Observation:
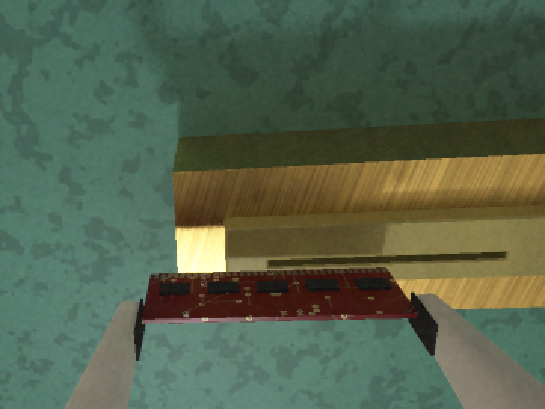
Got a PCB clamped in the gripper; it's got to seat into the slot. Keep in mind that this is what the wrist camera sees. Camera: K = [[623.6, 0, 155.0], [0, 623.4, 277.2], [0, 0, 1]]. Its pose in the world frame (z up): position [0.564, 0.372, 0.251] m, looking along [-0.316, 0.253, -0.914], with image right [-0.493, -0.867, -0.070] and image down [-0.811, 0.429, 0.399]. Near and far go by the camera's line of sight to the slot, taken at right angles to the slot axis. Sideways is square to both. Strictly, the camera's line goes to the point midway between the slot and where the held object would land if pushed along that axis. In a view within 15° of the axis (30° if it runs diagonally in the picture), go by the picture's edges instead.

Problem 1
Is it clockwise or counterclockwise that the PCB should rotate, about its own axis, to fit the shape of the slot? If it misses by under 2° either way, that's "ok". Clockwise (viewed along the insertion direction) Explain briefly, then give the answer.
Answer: Across its leading end, its midline runs from (155, 275) to (380, 269)
Matched to the slot, that would run from (155, 276) to (380, 268)
So it's rolled about 0°
=> ok

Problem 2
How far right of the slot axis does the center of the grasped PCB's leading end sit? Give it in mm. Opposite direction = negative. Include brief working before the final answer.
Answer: Leading end at (266, 272), slot at (385, 259)
Gap along the axis ≈ 5.6 mm
Pushed straight in, it lands at (264, 265)
Its miss has a component of 111.8 px left
Scale that way ≈ 3.31 px/mm
Offset = 111.8 / 3.31 = 33.8 mm
=> -33.8

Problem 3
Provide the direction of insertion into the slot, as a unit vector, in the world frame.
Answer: [0.00, 0.00, -1.00]

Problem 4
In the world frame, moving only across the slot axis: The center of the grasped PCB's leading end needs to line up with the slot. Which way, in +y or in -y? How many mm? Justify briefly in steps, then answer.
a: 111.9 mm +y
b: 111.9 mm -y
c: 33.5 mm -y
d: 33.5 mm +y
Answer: Move right ≈ 33.8 mm, along [-0.02, -1.00, 0.00]
Move away from the camera ≈ 15.0 mm, along [-1.00, 0.02, 0.00]
y: 33.8 × -1.0 + 15.0 × 0.02 = -33.5 mm
=> c

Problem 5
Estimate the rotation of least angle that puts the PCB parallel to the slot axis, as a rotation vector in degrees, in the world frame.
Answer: [0, 0, 0]

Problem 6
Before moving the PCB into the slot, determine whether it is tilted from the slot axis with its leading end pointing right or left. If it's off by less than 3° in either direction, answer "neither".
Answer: neither

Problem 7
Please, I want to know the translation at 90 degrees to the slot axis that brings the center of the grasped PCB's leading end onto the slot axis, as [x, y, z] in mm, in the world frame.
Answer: [-15.6, -33.5, 0.0]

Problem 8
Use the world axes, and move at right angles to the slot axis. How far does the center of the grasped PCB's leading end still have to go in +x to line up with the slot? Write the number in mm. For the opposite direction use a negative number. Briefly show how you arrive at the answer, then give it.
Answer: Move right ≈ 33.8 mm, along [-0.02, -1.00, 0.00]
Move away from the camera ≈ 15.0 mm, along [-1.00, 0.02, 0.00]
x: 33.8 × -0.02 + 15.0 × -1.0 = -15.7 mm
=> -15.7

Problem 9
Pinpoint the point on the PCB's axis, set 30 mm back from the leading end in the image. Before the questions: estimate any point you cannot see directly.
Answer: (276, 317)

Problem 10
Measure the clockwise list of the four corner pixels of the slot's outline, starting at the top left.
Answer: (271, 260), (504, 252), (503, 258), (271, 267)
